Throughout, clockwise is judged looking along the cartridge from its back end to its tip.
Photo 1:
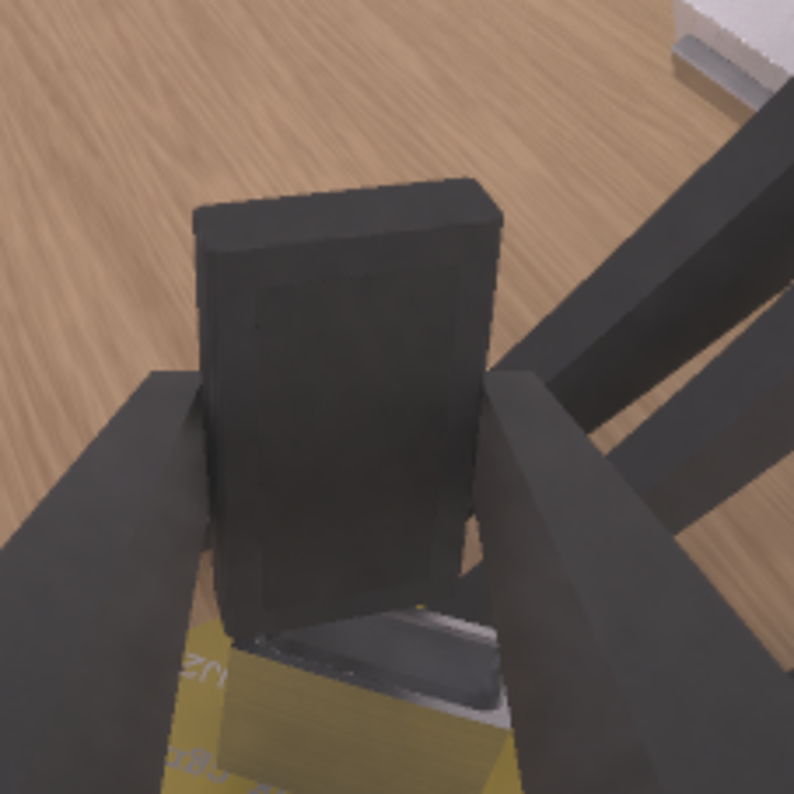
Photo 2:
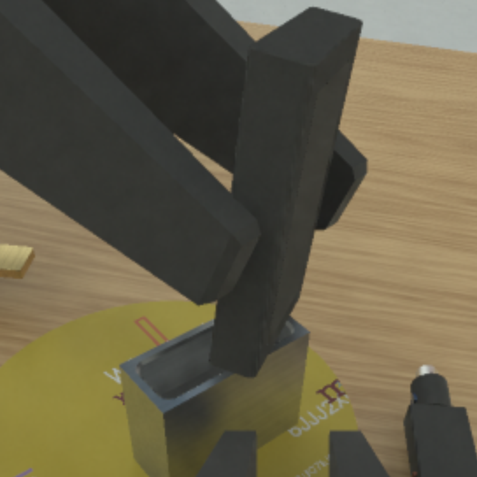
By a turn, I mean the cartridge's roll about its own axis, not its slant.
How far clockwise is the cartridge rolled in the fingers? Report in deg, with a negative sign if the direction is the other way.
-15

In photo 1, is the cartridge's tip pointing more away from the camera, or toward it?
Away

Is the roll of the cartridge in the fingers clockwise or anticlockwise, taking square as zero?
Anticlockwise
